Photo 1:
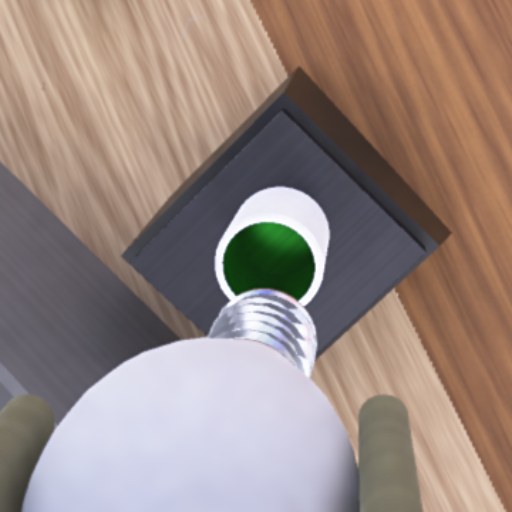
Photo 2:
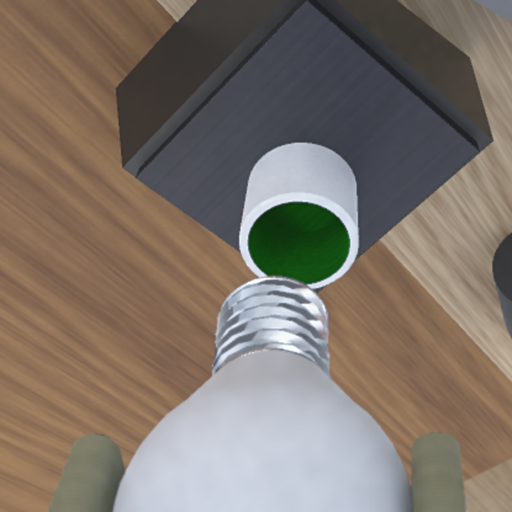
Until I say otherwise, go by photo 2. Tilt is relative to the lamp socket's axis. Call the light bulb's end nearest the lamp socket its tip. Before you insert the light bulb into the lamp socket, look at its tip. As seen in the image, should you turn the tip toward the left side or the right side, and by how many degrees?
The right side, 2 degrees
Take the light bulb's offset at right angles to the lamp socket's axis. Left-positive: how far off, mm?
3 mm
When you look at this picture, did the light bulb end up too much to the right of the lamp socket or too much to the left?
left
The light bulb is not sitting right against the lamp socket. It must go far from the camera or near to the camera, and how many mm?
Far from the camera, by 2 mm.
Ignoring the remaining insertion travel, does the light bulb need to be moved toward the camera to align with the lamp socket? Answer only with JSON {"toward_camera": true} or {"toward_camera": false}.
{"toward_camera": false}
